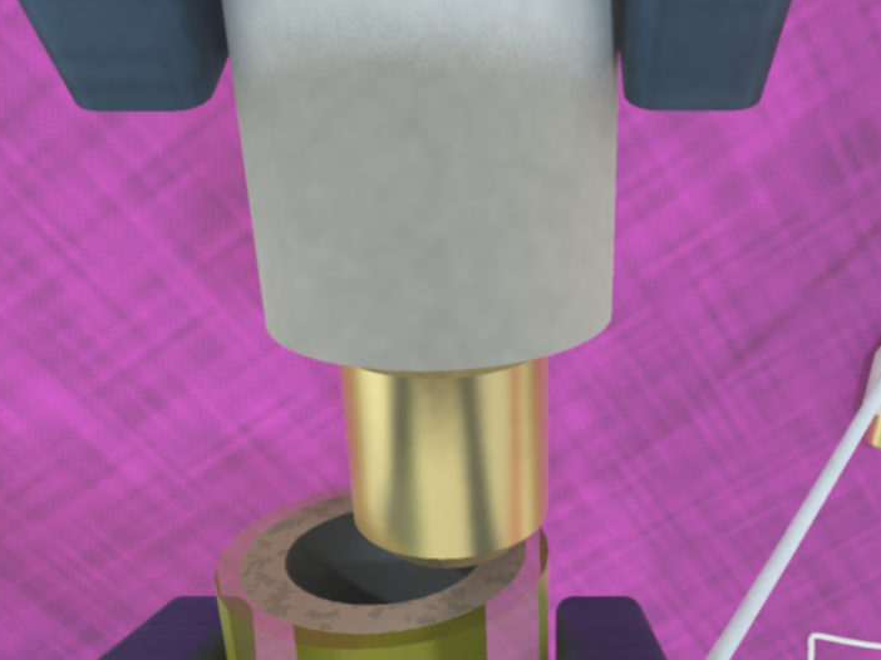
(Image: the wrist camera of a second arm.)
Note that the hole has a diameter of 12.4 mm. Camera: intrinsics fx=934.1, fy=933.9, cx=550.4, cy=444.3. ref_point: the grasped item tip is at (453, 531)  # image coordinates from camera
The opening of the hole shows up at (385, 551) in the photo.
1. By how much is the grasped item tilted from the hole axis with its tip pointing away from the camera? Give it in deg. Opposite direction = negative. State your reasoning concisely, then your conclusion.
Tip at (453, 531)
20 mm back along its center line: (436, 198)
If it were straight, that would be at (437, 196)
The difference has a component of 2.1 px nearer to the camera
At about 3.13 px/mm, that's 2.1 / 3.13 = 0.7 mm
Its rear end leans asin(0.7 / 20) = 2° that way, so its tip points further from the camera
Answer: 2
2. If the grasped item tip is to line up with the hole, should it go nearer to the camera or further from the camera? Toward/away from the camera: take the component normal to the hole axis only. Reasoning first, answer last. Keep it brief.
Tip at (453, 531), hole at (385, 551)
Gap along the axis ≈ 2.1 mm
Pushed straight in, it lands at (454, 561)
Its miss has a component of 15.8 px nearer to the camera
Scale that way ≈ 8.08 px/mm
Offset = 15.8 / 8.08 = 2.0 mm
Answer: Further
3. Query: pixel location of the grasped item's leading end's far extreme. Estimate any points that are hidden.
(449, 499)
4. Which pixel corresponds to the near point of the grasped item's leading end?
(457, 567)
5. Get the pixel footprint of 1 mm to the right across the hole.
16.1
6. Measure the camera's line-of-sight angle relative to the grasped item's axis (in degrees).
59°
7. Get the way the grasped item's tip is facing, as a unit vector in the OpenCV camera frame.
[0.00, 0.90, 0.43]
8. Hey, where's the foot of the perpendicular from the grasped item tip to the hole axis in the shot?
(383, 521)
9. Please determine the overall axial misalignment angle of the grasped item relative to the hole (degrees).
2°
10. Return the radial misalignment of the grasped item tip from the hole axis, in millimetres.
4.6 mm
